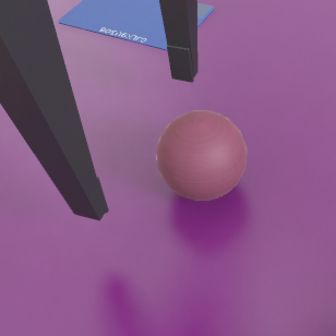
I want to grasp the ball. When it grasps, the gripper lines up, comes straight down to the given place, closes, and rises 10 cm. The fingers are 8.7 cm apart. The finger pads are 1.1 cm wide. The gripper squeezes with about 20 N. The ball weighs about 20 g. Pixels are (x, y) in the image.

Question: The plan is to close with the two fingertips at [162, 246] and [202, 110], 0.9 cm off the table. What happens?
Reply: It's held firmly, and lifts cleanly.
